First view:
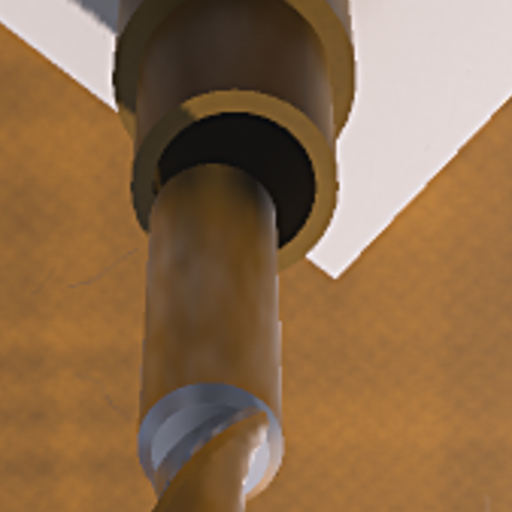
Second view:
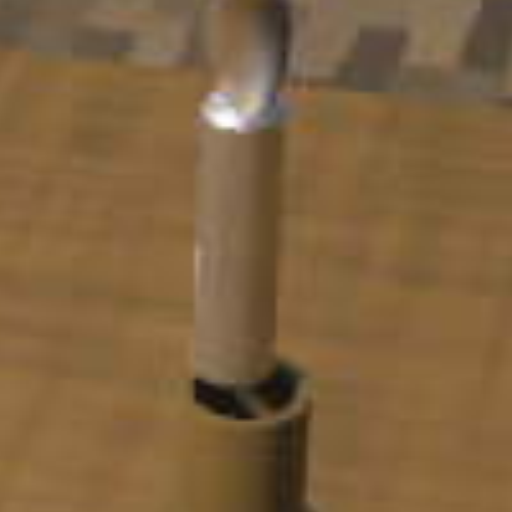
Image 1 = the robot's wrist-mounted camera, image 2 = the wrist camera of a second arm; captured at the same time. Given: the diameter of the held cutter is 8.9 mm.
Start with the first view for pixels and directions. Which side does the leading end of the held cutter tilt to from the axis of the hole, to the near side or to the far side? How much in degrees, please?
0.0 degrees
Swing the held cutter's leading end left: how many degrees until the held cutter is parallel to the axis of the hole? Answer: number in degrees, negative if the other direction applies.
0.0
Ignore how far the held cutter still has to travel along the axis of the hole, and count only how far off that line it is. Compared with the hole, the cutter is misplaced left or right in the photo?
Left
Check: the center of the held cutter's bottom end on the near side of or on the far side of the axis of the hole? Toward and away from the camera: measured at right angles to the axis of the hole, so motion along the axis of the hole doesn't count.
far side
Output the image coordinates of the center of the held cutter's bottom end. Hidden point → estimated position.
(213, 216)
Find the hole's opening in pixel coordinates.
(234, 188)
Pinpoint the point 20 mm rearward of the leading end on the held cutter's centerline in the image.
(211, 352)
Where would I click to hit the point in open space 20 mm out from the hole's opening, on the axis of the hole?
(235, 320)
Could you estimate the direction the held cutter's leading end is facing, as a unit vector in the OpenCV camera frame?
[0.00, -0.57, 0.82]
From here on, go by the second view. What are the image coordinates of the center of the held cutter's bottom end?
(232, 370)
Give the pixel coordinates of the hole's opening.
(244, 388)
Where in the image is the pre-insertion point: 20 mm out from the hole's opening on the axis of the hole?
(251, 228)
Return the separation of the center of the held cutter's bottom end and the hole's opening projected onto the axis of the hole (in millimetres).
1
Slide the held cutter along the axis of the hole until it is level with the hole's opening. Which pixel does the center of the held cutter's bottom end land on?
(232, 378)
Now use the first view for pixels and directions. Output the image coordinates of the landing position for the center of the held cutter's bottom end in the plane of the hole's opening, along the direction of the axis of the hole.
(213, 210)
